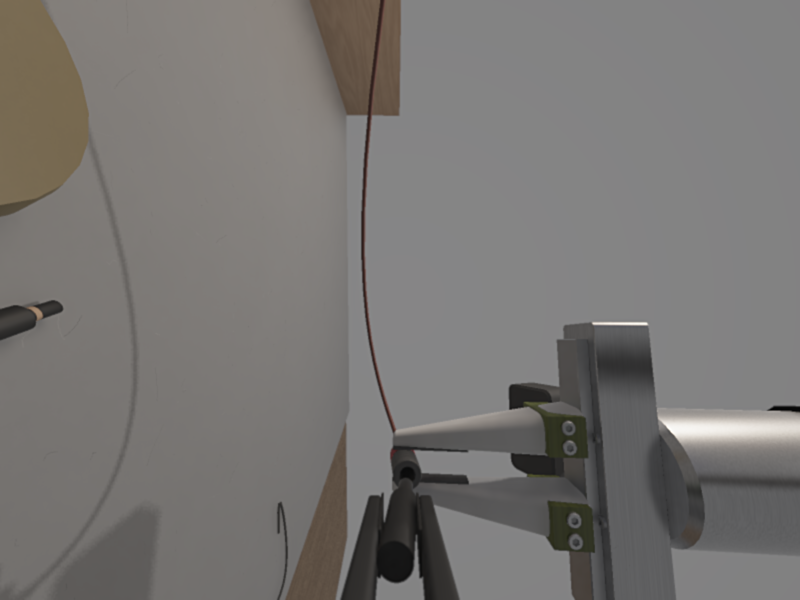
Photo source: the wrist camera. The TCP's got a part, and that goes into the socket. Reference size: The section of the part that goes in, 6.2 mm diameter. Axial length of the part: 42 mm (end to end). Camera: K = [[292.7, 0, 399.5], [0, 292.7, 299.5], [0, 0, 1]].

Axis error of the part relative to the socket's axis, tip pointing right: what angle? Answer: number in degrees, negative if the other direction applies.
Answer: 10

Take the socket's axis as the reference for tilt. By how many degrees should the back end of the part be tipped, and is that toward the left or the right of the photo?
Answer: 10°, toward the right.

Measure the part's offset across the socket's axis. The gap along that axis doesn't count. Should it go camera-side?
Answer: Yes.

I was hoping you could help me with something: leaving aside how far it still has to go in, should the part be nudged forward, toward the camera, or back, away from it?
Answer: forward
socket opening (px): (407, 475)
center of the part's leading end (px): (405, 485)
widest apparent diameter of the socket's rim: 17 px
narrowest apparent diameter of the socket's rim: 16 px
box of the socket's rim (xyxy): [399, 466, 415, 483]
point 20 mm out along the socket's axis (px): (413, 499)
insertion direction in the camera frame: [-0.09, 0.13, 0.99]
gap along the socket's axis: 7 mm
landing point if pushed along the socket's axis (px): (404, 477)
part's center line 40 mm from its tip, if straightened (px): (421, 555)
